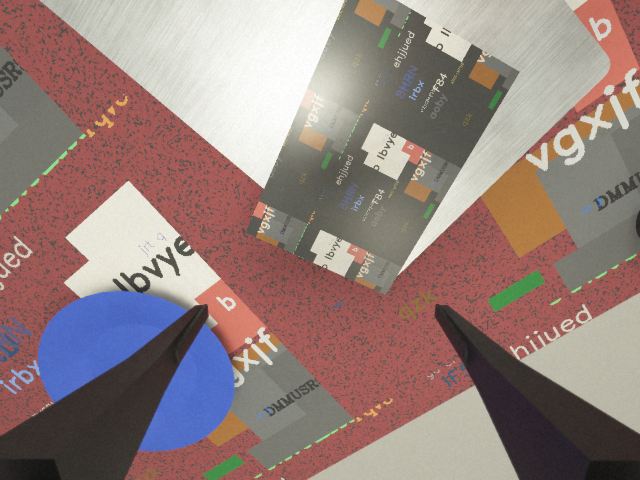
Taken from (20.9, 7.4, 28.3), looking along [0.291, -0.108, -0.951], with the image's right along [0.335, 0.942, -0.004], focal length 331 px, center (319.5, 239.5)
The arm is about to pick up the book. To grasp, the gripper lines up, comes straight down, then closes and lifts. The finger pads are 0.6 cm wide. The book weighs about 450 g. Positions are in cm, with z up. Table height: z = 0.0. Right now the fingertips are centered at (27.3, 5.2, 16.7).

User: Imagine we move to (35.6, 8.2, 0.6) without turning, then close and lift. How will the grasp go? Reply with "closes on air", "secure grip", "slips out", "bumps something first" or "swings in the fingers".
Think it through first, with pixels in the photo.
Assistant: Open fingertips: (332, 285) and (430, 285)
Their height above the table: 0.6 cm
Way in: clear.
The fingers overlap it by 1.6 cm from their tips.
They meet a corner or a slope.
That's too steep for friction to hold.
Answer: slips out

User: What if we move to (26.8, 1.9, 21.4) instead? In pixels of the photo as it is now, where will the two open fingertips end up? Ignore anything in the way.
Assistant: (32, 420) and (367, 420)

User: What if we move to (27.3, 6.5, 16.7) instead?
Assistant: (238, 300) and (467, 300)

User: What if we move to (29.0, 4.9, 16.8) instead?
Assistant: (218, 347) and (438, 347)

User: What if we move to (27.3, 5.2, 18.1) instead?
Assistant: (196, 329) and (447, 329)

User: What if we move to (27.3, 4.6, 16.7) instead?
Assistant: (195, 314) and (420, 314)

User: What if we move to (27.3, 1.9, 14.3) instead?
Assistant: (162, 304) and (351, 304)

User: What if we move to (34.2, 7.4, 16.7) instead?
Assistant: (320, 423) and (519, 423)
